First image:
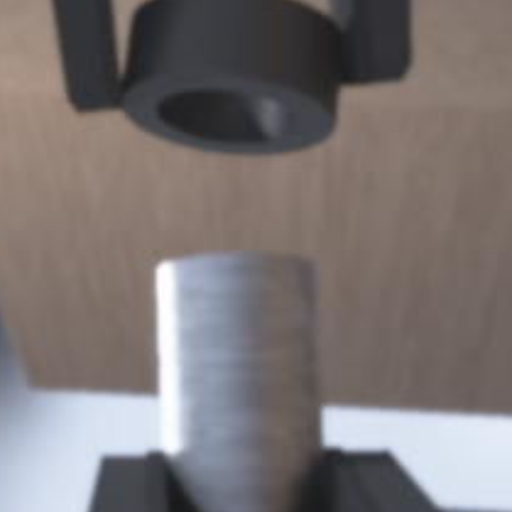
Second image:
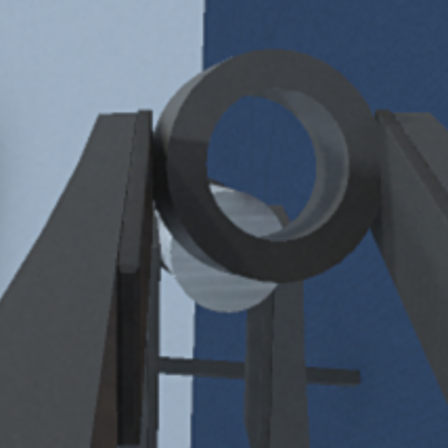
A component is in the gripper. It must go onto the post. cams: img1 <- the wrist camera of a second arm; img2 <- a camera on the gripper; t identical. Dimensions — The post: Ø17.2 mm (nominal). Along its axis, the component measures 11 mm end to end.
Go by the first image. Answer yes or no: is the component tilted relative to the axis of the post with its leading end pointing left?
yes

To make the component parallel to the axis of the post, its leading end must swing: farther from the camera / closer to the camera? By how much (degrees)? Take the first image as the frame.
3° farther

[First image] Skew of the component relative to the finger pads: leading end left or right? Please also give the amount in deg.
13° left

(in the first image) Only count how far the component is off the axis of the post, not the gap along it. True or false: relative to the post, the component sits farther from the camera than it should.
True

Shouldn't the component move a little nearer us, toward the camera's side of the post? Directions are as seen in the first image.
Yes
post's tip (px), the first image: [237, 269]
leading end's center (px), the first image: [226, 118]
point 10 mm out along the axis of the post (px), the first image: [234, 181]
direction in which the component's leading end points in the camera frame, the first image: [-0.12, 0.96, -0.24]
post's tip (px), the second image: [228, 250]
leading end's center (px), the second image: [251, 165]
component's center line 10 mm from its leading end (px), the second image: [276, 163]
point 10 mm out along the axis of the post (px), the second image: [238, 257]
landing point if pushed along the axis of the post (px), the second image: [229, 163]
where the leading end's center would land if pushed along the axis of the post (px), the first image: [232, 290]
